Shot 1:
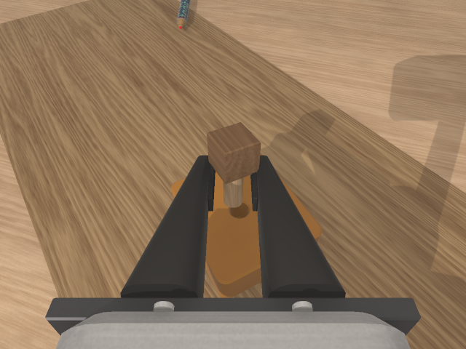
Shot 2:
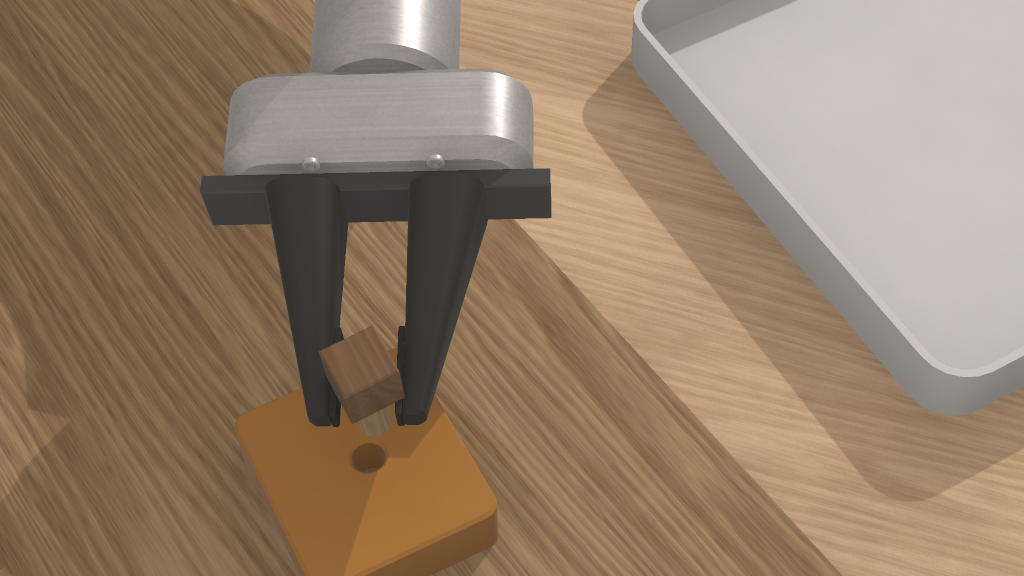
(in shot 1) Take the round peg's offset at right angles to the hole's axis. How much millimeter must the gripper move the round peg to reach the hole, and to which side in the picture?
2.8 mm to the right

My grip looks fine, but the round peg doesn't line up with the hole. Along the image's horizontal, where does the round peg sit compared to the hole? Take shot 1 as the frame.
To the left of it.

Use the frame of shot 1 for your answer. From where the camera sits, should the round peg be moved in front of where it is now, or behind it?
behind

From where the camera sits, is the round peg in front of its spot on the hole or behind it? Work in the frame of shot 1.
in front

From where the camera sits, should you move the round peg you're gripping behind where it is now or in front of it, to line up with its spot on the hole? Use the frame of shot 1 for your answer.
Behind

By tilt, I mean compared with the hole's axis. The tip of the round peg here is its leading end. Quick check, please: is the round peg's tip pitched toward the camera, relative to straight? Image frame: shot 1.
Yes

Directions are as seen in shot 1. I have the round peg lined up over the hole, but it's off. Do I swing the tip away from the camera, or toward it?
Away from the camera.
